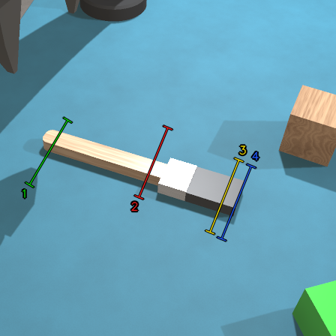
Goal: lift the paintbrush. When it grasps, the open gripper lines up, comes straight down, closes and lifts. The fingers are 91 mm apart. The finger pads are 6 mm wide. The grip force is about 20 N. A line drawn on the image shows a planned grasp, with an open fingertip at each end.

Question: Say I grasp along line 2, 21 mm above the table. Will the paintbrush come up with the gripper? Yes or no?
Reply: No
